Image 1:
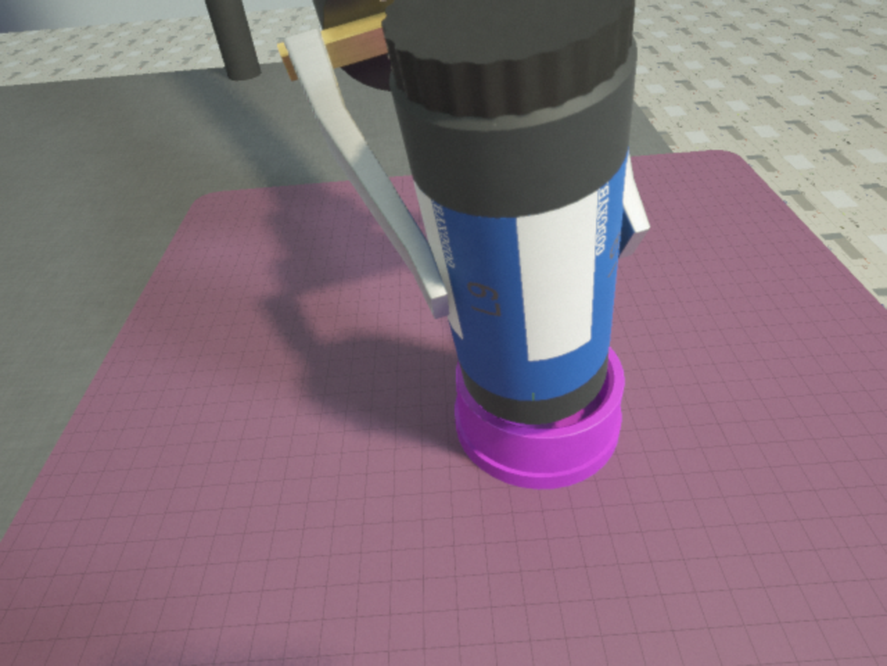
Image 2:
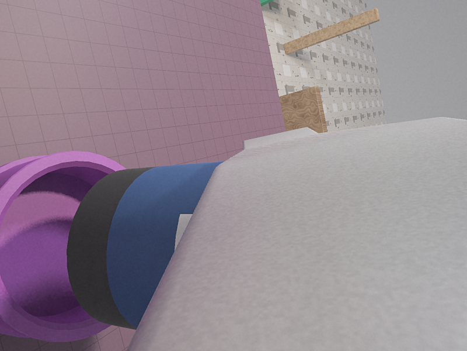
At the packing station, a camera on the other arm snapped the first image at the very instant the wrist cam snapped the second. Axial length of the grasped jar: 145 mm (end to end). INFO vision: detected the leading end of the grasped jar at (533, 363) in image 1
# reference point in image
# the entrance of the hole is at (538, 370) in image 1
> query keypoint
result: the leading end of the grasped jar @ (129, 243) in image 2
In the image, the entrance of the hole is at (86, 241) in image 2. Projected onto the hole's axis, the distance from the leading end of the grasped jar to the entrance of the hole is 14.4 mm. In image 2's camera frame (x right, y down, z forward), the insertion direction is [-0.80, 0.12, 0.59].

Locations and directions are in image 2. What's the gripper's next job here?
Tilt the grasped jar's tail end 2° toward the top of the picture and 10° toward the viewer, pivoting on its leading end. Move the grasped jar 0.0010 m toward the top of the picture and 0.0101 m toward the viewer. Then guide it straight in.
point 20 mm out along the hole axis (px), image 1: (540, 338)
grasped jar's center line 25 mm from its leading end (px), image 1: (530, 326)
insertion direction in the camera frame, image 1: [0.07, 0.74, 0.67]
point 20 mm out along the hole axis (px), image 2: (115, 241)
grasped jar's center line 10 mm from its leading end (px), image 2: (148, 244)
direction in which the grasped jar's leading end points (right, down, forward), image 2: [-0.89, 0.05, 0.45]
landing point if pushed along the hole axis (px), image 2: (108, 243)
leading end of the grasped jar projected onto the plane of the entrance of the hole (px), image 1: (532, 386)

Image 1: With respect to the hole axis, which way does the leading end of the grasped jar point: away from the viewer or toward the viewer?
away
